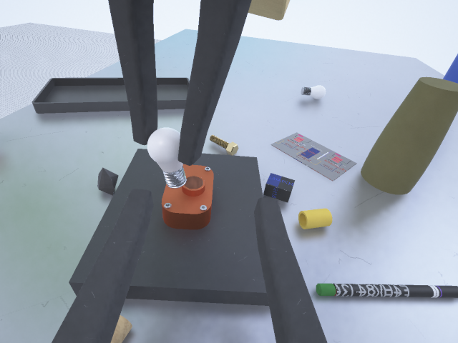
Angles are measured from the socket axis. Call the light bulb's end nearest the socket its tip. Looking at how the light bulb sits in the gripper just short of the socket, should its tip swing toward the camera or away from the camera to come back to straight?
Its tip should swing 2.8° away from the camera.
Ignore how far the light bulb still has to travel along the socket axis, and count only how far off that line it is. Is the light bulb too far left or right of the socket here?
left
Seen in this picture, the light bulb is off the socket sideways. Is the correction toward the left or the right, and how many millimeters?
Toward the right, 11.7 mm
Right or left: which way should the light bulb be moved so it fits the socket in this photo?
right
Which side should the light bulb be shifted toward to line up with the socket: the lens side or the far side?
the far side
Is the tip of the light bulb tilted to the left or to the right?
The tip is tilted to the right.
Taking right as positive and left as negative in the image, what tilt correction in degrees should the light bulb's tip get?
-10.4°
